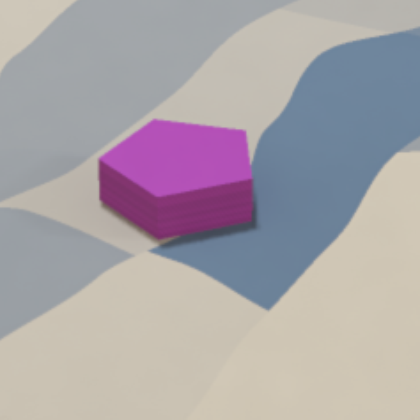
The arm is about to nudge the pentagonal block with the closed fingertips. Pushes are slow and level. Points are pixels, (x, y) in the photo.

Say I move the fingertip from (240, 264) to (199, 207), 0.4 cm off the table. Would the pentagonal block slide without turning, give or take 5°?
Yes.
